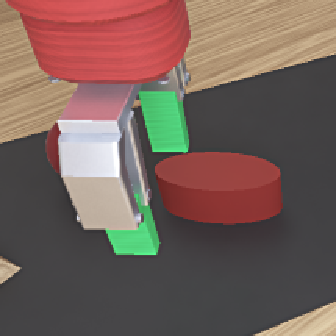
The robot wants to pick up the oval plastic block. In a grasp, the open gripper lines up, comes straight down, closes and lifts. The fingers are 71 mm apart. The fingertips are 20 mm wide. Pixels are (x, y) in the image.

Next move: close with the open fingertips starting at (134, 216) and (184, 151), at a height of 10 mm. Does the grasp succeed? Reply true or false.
false
